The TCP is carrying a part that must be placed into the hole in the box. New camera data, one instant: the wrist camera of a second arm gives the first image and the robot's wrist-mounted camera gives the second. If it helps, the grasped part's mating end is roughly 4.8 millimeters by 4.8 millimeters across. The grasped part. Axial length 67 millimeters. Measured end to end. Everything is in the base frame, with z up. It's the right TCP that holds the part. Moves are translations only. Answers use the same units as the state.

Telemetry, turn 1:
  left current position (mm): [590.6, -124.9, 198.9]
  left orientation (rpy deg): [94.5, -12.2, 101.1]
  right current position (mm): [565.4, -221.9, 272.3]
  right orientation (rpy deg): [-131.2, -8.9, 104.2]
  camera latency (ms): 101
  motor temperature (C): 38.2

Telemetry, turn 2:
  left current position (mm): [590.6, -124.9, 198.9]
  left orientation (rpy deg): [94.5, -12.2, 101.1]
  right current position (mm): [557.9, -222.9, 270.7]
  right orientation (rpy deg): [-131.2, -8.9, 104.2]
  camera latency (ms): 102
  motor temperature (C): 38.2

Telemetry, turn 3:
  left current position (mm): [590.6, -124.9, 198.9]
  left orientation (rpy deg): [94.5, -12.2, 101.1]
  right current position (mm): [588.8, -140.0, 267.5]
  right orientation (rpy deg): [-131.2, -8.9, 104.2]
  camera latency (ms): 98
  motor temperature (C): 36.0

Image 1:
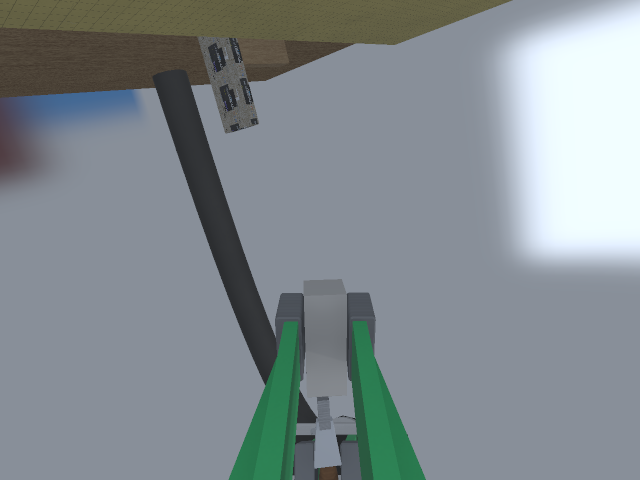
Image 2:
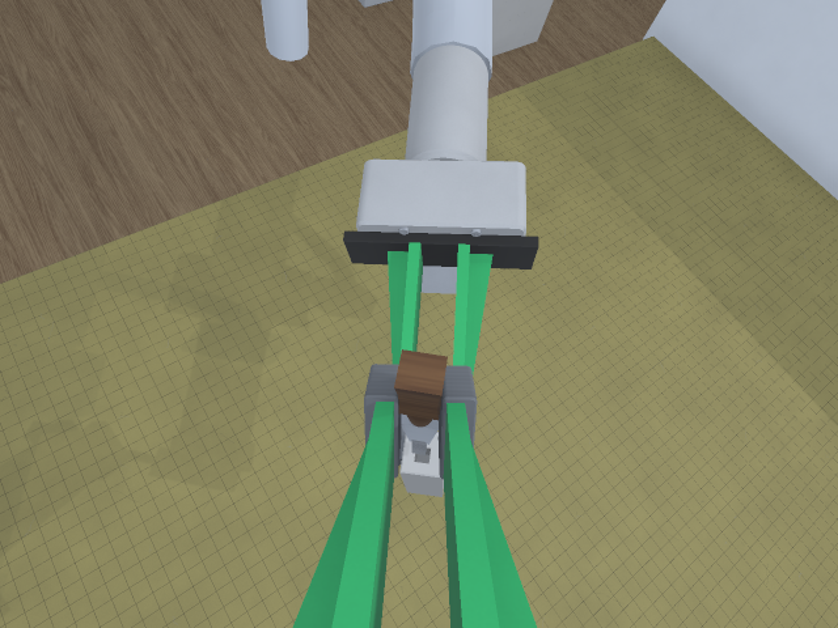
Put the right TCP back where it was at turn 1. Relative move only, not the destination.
[-23.4, -81.9, 4.8]

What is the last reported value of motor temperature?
36.0 C
